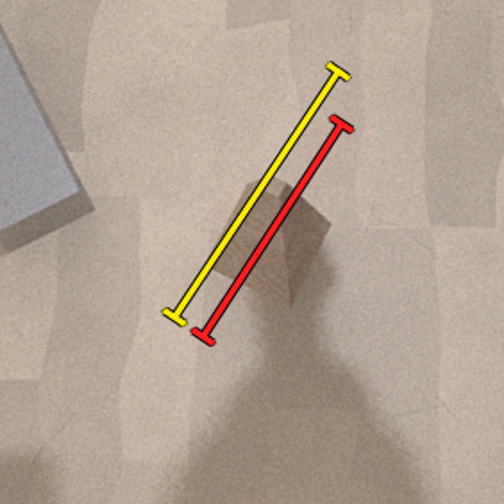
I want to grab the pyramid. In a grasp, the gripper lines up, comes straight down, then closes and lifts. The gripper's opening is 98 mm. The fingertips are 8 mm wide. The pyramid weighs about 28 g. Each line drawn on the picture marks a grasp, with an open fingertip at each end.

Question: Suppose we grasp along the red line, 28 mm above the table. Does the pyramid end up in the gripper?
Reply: Yes
